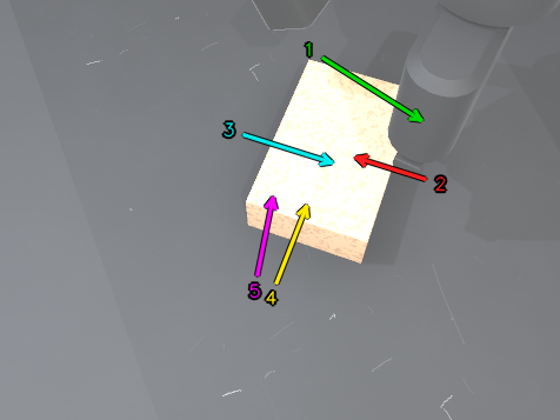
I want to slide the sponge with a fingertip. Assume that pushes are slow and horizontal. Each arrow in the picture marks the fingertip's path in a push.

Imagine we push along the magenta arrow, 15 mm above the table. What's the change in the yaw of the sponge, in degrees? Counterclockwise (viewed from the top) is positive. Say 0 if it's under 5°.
-12
